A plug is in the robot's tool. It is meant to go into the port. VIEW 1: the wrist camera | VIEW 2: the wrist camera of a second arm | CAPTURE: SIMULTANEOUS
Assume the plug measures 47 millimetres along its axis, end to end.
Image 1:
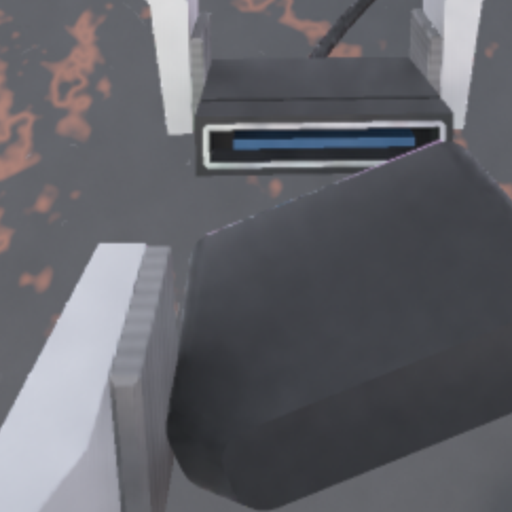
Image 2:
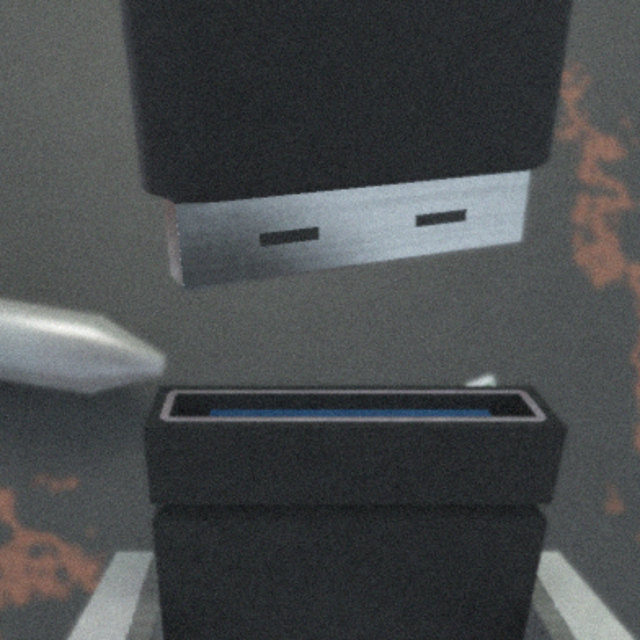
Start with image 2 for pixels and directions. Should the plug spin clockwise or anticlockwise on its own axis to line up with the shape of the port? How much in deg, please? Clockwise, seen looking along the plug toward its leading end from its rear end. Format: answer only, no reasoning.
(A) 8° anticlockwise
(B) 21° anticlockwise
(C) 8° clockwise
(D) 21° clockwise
D
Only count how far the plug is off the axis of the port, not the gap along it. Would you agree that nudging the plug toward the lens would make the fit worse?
No
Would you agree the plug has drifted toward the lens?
No
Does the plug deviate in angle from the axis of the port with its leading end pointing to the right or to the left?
right
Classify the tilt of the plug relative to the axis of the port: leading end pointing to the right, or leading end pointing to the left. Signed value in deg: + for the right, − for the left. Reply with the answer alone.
2
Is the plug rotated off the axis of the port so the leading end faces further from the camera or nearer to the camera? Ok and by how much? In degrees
further, 2°
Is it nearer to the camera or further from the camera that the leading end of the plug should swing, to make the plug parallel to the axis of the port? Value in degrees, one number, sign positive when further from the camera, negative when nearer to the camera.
-2
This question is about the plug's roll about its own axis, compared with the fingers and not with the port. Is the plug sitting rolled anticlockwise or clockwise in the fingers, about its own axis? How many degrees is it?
anticlockwise, 21°
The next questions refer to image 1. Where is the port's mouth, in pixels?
(324, 144)
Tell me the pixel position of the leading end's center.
(329, 201)
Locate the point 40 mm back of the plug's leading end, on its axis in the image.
(377, 365)
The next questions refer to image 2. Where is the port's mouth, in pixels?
(350, 405)
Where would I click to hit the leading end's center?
(355, 259)
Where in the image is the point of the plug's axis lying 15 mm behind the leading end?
(359, 80)
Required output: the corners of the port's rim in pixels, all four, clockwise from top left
(176, 393), (519, 393), (537, 417), (168, 417)
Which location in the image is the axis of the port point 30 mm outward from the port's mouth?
(368, 55)
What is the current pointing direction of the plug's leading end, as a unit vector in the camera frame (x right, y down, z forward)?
[0.03, 0.90, 0.44]
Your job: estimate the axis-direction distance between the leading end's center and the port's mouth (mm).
13 mm
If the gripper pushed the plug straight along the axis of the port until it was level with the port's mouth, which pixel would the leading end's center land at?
(349, 389)
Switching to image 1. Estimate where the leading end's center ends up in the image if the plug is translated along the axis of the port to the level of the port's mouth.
(323, 168)
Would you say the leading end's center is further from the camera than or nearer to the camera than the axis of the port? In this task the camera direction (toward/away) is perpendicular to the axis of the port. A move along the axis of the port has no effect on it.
further
